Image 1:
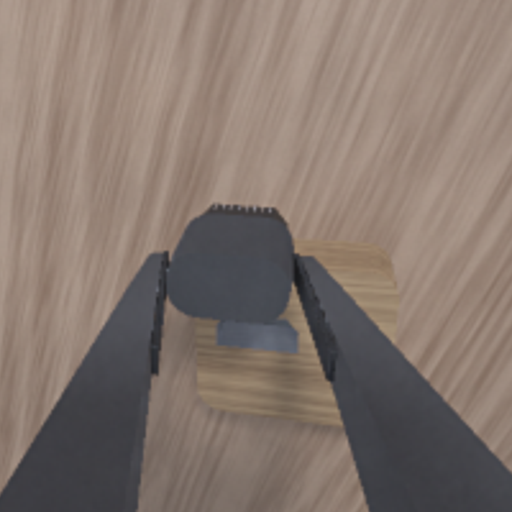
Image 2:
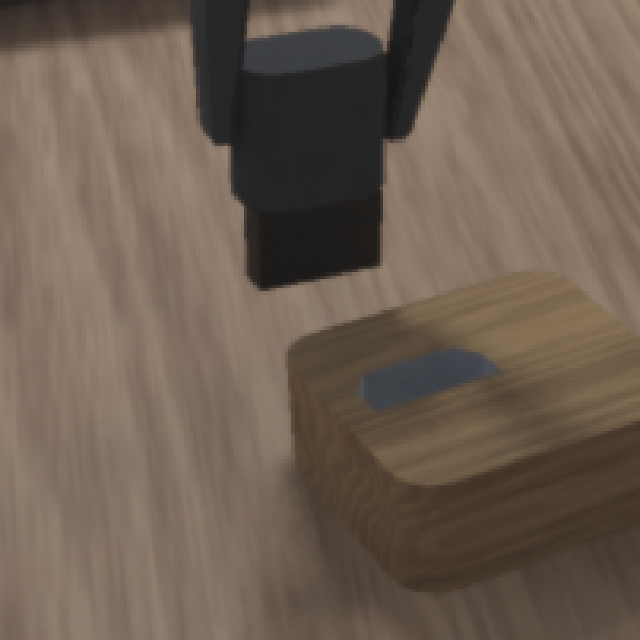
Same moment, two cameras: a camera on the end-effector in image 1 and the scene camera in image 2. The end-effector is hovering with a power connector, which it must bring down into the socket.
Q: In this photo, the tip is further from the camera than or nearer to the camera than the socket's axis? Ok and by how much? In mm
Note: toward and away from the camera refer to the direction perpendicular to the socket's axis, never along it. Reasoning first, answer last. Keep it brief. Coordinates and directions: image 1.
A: Image 1: tip at [242, 223], socket at [256, 332]
Image 2: tip at [309, 266], socket at [423, 375]
Let g be the gap along the axis, d the offset away from image 1's camera, and s the offset to the right in image 1
s ≈ -11.4 mm
In image 1 it looks -25.9 mm out along the axis: 0.52 g + 0.85 d + 0.05 s = -25.9
In image 2 it looks 18.4 mm out along the axis: 0.84 g - 0.52 d + 0.13 s = 18.4
Solving: g = 3.8 mm, d = -32.1 mm
Answer: nearer, 32.1 mm

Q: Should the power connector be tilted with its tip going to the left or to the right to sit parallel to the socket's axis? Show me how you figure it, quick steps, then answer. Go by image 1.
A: Tip at [242, 223]
30 mm back along its center line: [230, 273]
If it were straight, that would be at [223, 273]
The difference has a component of 6.6 px to the right
At about 4.81 px/mm, that's 6.6 / 4.81 = 1.4 mm
Its rear end leans asin(1.4 / 30) = 3° that way, so its tip points to the left
Answer: right

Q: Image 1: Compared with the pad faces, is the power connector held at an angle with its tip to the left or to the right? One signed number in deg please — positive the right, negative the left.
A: 9

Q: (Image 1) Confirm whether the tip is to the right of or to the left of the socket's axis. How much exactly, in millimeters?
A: left, 11.4 mm

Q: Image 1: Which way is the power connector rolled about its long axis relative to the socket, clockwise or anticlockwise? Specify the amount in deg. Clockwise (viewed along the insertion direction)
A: clockwise, 2°
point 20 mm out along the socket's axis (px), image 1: [247, 373]
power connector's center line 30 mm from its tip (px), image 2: [307, 95]
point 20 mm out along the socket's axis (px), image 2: [421, 263]
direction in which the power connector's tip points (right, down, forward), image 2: [-0.03, 0.75, 0.66]
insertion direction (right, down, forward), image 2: [0.01, 0.73, 0.68]
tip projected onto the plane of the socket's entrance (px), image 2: [311, 287]
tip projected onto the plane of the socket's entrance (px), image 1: [244, 218]

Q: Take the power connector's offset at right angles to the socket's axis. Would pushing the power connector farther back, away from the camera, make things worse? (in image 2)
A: Yes
